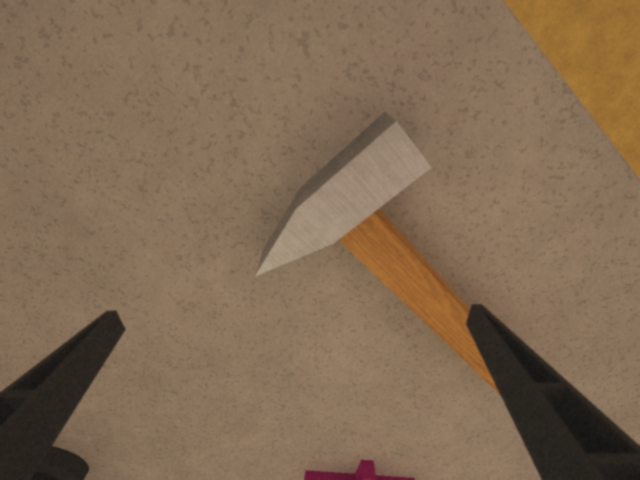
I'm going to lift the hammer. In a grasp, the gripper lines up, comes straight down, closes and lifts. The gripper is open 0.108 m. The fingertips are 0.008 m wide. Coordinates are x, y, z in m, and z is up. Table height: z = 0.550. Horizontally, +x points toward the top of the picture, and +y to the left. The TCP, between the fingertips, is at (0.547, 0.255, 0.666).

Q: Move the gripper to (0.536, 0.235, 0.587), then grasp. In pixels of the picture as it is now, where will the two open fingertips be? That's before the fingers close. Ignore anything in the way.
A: (244, 229) and (440, 225)

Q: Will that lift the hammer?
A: No.

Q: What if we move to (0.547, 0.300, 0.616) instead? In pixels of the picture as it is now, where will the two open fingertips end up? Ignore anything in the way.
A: (84, 238) and (322, 233)

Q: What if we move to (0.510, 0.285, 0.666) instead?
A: (74, 391) and (363, 387)
